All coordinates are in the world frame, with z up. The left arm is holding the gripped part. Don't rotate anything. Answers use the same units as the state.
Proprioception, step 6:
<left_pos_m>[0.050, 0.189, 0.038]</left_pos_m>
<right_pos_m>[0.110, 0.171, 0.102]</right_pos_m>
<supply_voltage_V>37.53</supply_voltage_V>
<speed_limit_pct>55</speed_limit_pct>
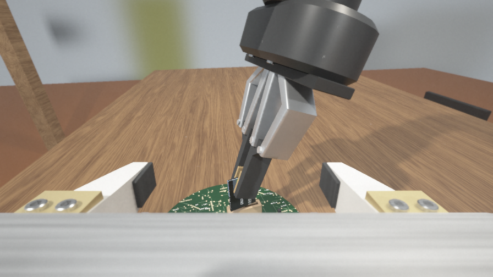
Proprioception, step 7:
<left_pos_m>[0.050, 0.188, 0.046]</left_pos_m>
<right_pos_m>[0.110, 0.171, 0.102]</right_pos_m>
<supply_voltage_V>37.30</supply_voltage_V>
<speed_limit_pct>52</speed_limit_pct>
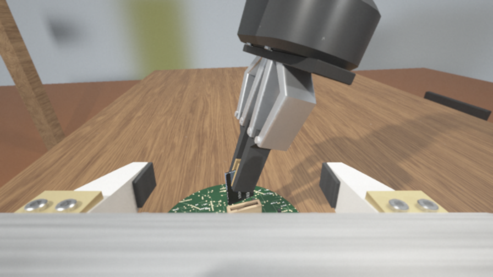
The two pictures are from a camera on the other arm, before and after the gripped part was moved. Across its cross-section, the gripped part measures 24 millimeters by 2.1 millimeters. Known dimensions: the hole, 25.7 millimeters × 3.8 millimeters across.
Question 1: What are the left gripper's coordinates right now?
[0.050, 0.188, 0.046]
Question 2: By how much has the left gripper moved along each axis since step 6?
[0.000, -0.001, 0.008]
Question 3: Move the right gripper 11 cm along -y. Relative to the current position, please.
[0.000, -0.110, 0.000]
